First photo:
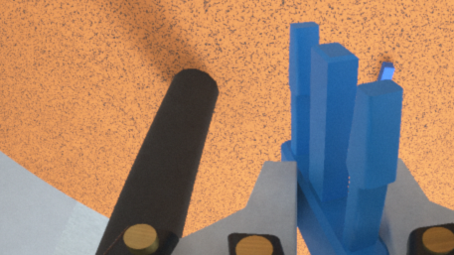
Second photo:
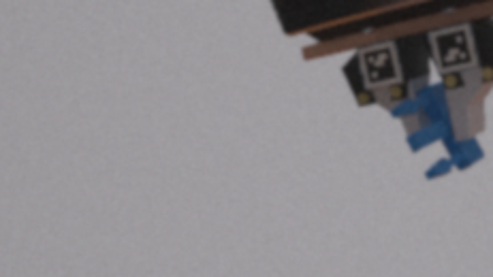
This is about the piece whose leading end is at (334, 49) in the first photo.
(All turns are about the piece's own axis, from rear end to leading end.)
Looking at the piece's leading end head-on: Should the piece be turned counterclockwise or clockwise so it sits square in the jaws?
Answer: Clockwise

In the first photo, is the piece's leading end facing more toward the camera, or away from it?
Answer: Toward

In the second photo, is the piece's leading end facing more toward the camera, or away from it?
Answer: Toward

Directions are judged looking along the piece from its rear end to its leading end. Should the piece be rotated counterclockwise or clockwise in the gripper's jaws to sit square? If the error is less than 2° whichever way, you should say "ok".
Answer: Counterclockwise

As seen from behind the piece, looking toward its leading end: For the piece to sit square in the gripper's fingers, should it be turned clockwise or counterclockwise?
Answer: Counterclockwise
